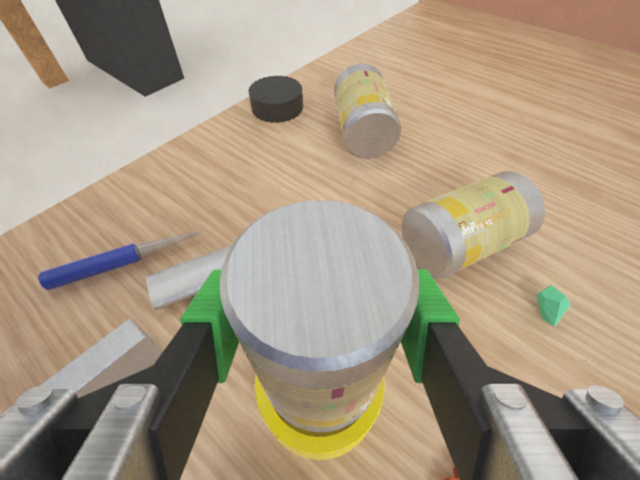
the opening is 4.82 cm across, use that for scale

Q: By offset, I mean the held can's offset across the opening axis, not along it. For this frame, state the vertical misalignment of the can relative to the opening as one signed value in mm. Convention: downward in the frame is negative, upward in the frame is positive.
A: -2.0 mm
